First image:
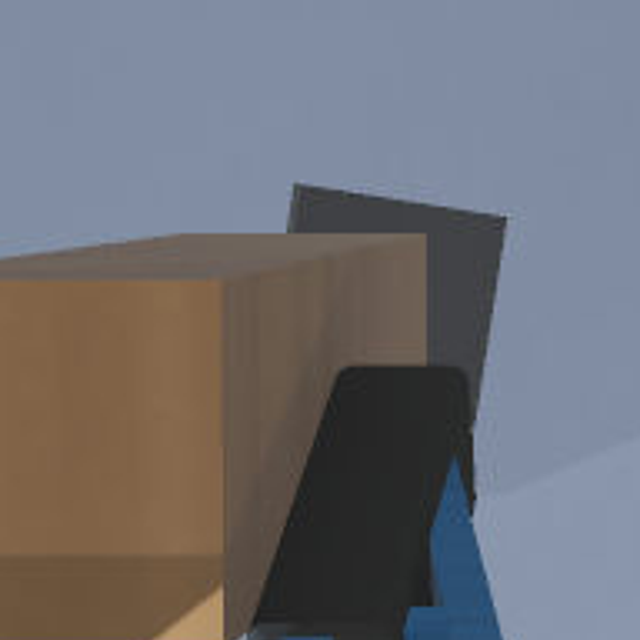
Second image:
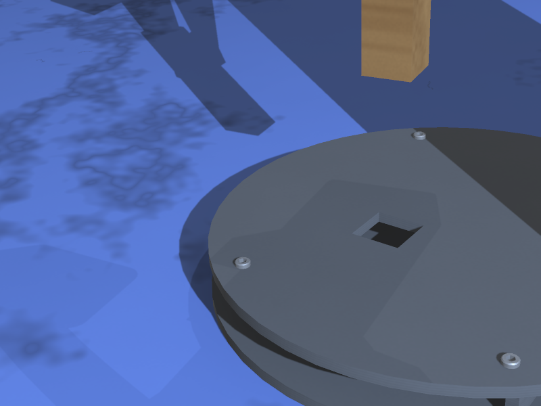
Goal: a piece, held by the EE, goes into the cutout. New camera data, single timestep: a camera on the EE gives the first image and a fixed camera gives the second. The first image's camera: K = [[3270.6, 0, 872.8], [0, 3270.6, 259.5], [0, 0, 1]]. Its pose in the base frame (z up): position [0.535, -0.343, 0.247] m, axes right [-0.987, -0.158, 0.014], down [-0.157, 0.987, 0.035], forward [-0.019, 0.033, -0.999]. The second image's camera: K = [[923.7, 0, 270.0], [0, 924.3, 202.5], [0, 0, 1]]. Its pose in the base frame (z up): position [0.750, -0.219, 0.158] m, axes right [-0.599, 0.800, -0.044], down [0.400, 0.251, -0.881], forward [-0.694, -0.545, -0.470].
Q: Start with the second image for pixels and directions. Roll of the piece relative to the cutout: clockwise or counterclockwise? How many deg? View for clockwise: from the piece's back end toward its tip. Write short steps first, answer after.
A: Across its tip, its midline runs from (371, 67) to (419, 73)
Matched to the cutout, that would run from (373, 65) to (418, 74)
So it's rolled about 9° counterclockwise
=> Counterclockwise, 9 degrees
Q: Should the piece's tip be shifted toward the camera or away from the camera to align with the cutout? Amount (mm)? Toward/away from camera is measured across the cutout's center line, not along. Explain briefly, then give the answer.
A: Tip at (395, 70), cutout at (388, 229)
Gap along the axis ≈ 44.5 mm
Pushed straight in, it lands at (391, 226)
Its miss has a component of 2.8 px away from the camera
Scale that way ≈ 1.84 px/mm
Offset = 2.8 / 1.84 = 1.5 mm
=> Toward, 1.5 mm
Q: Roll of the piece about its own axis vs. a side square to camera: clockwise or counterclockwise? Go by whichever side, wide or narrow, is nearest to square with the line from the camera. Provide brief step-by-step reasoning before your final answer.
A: Across its tip, its midline runs from (371, 67) to (419, 73)
Square to the camera, that would run from (369, 70) to (421, 70)
So it's rolled about 21° clockwise
=> Clockwise
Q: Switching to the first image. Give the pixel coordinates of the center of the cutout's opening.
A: (384, 306)
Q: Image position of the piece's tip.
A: (302, 357)
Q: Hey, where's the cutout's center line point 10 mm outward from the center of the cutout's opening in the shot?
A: (362, 314)
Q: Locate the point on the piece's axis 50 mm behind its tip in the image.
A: (81, 447)
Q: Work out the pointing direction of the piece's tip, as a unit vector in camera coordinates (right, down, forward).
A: [-0.01, -0.04, 1.00]
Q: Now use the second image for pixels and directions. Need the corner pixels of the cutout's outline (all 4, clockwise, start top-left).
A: (351, 233), (378, 212), (423, 225), (397, 248)
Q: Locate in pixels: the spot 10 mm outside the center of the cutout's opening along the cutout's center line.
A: (388, 196)
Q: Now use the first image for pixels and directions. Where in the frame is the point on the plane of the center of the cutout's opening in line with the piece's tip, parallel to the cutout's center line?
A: (412, 313)
